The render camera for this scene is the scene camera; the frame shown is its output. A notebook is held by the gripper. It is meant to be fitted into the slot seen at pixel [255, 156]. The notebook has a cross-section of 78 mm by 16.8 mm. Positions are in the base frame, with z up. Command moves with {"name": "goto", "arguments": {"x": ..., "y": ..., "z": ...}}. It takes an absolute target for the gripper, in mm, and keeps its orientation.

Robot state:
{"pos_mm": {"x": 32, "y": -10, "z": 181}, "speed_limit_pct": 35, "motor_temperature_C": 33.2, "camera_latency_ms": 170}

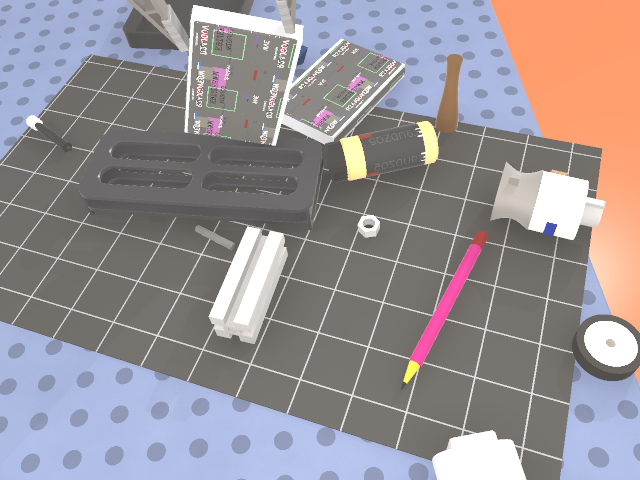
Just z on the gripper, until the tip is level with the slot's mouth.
{"name": "goto", "arguments": {"x": 32, "y": -10, "z": 167}}
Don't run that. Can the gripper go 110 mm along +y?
{"name": "goto", "arguments": {"x": 32, "y": 100, "z": 181}}
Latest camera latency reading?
170 ms
